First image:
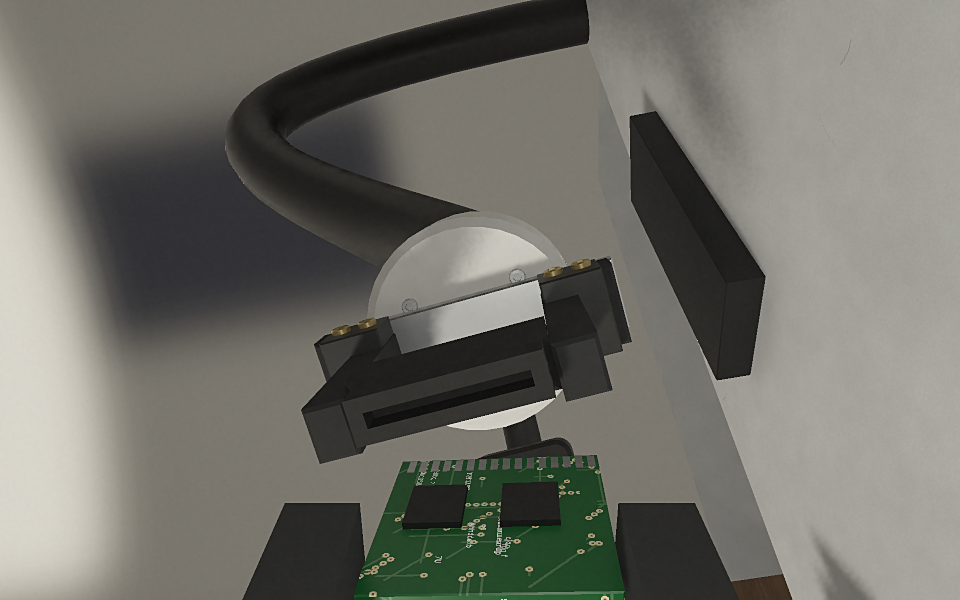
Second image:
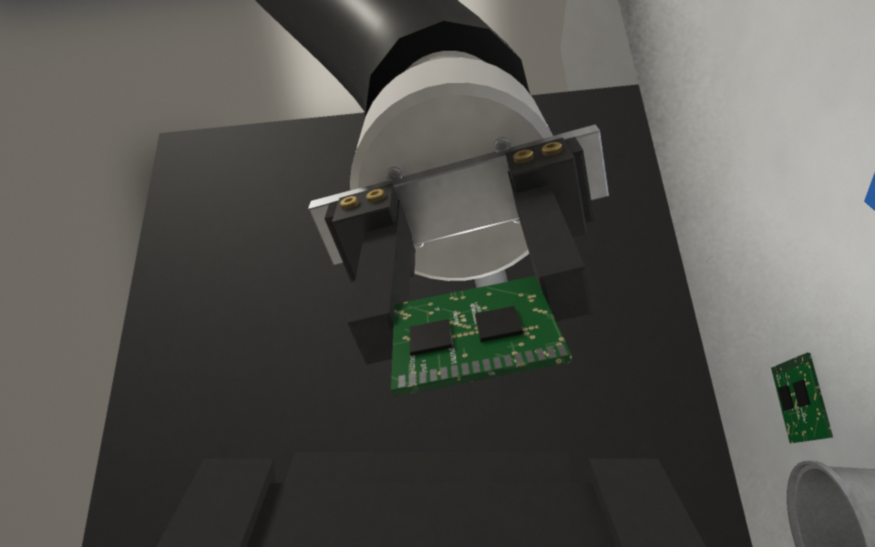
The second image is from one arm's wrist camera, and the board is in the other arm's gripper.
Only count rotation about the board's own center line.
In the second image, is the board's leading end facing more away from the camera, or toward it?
toward
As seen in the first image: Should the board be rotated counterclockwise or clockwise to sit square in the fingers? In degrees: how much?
clockwise, 4 degrees
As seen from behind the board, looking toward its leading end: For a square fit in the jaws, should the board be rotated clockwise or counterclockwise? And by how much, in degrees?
clockwise, 4 degrees
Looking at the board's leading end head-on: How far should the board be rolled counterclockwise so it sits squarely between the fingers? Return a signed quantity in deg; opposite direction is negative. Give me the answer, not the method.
4
